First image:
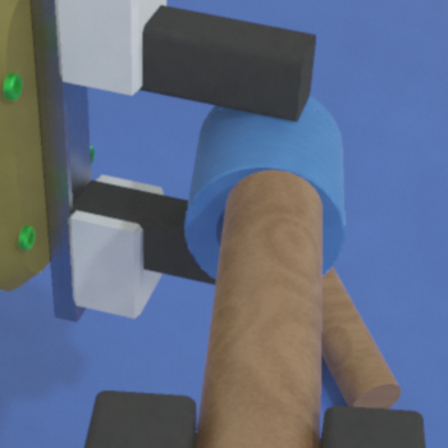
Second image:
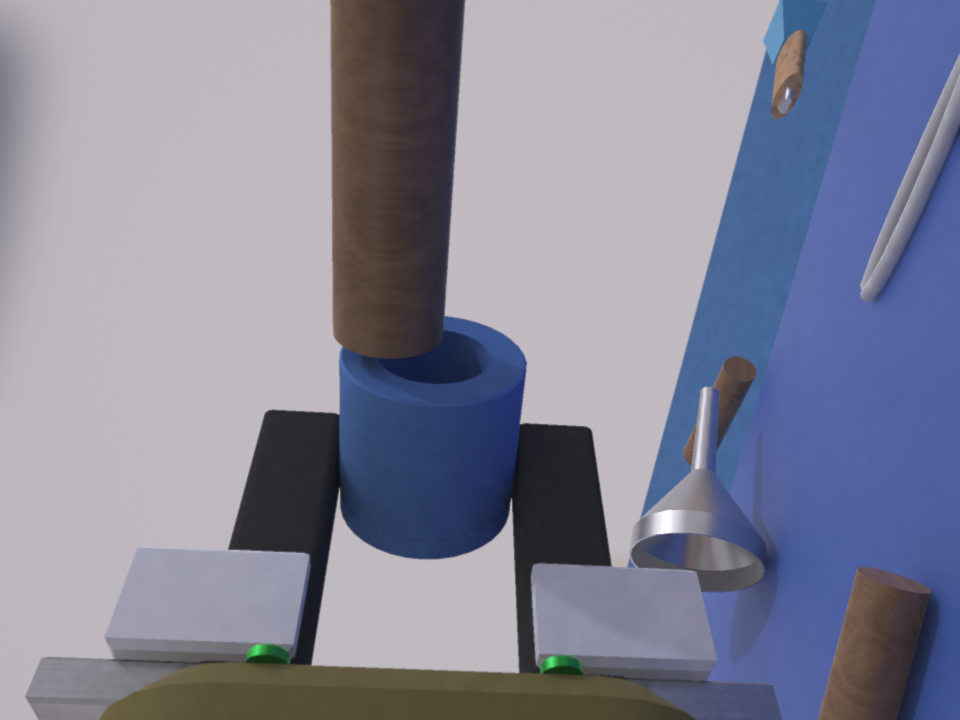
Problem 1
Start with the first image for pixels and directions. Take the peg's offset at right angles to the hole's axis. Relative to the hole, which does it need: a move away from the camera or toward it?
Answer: away
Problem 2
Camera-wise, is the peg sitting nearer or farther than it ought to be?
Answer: nearer
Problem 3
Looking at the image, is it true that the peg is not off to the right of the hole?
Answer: No
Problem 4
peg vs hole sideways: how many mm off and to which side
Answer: 1.4 mm, right
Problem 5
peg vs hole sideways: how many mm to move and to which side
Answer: 1.4 mm, left
